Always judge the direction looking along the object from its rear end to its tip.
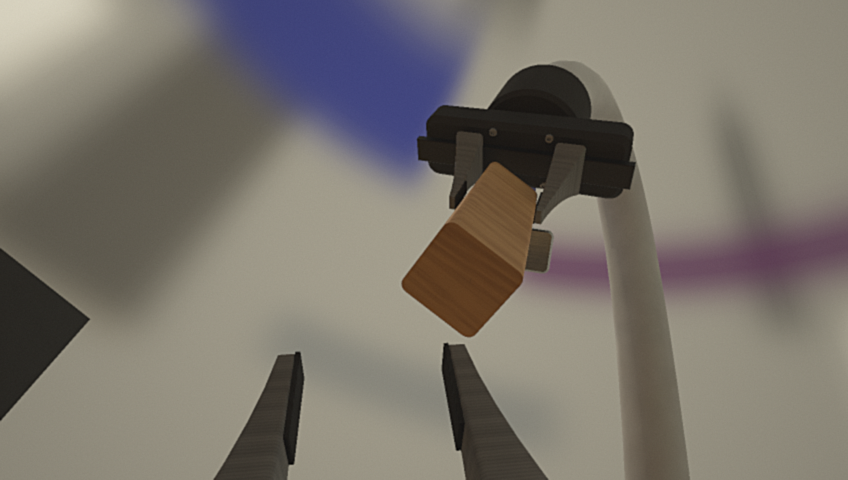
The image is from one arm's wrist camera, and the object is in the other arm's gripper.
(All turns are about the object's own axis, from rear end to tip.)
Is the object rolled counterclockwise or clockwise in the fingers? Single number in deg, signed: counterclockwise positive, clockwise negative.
31
